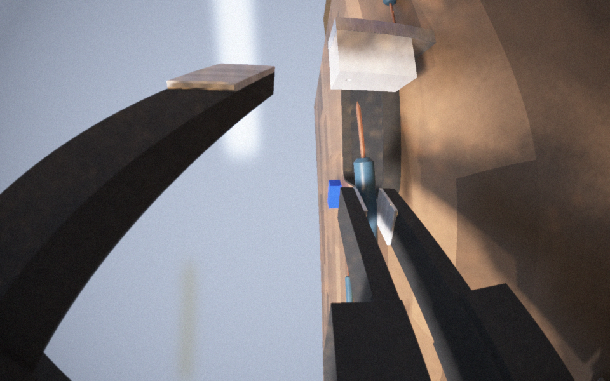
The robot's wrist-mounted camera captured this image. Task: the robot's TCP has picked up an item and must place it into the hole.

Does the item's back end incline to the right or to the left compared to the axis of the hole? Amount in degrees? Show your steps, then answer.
Tip at (357, 101)
50 mm back along its center line: (366, 196)
If it were straight, that would be at (360, 197)
The difference has a component of 6.4 px to the right
At about 1.91 px/mm, that's 6.4 / 1.91 = 3.4 mm
Its back end leans asin(3.4 / 50) = 4° that way, so its tip points to the left
Final answer: 4° right
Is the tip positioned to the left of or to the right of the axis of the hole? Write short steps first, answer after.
Tip at (357, 101), hole at (348, 80)
Gap along the axis ≈ 12.8 mm
Pushed straight in, it lands at (355, 78)
Its miss has a component of 7.6 px to the right
Scale that way ≈ 1.88 px/mm
Offset = 7.6 / 1.88 = 4.0 mm
Final answer: right
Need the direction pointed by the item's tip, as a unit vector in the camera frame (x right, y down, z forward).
[-0.10, -0.98, -0.14]
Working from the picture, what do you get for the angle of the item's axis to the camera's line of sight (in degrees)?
79
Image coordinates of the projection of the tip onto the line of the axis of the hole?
(349, 102)
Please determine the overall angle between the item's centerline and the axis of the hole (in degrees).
4
